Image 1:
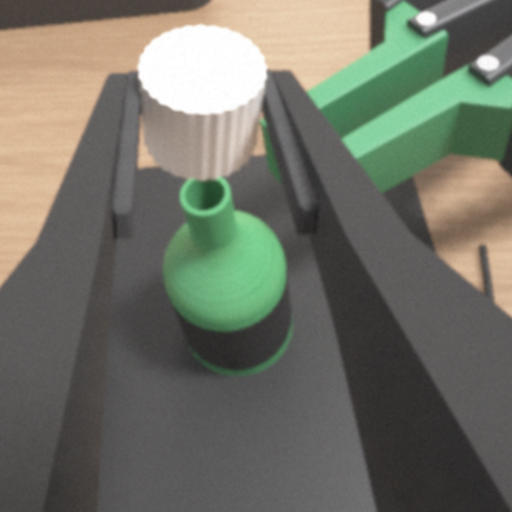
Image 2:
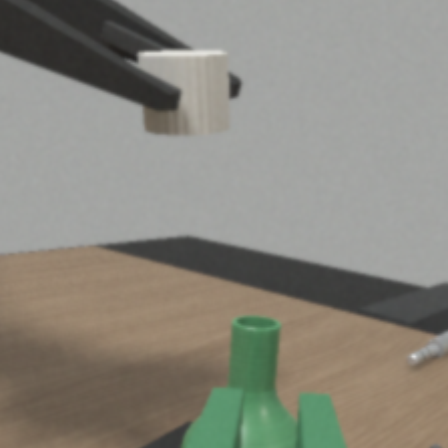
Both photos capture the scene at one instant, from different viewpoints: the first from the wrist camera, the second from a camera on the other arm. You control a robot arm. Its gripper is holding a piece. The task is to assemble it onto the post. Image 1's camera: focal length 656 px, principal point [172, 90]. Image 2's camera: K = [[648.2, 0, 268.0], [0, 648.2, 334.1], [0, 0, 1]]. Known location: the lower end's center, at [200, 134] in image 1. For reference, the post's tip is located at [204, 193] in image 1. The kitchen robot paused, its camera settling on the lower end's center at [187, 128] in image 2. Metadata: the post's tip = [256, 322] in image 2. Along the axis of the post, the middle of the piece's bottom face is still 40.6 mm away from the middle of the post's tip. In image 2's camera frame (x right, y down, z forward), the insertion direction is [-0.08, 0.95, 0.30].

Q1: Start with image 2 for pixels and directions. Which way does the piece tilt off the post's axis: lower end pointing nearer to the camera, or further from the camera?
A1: Further
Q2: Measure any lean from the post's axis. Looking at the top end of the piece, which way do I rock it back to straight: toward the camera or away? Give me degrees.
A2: Away from the camera, 8°
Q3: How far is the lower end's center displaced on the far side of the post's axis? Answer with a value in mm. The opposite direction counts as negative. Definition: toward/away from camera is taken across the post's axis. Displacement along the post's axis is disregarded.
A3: 5
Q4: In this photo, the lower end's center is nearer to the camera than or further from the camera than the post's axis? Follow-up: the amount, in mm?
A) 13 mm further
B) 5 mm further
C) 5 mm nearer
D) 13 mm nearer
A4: B
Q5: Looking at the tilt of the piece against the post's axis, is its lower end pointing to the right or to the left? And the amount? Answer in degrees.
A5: 5 degrees right
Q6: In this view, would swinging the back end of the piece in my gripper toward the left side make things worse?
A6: Yes
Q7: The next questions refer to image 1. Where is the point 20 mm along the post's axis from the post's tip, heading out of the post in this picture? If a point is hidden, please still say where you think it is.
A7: [189, 136]
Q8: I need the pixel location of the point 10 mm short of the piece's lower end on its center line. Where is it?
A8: [201, 90]
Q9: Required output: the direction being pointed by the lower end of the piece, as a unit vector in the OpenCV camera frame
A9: [0.01, 0.70, 0.71]
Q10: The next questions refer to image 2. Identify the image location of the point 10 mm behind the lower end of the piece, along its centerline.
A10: [184, 78]
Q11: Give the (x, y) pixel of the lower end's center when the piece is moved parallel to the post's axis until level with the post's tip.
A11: [181, 311]
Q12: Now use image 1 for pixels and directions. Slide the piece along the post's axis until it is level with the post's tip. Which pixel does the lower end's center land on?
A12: [231, 262]
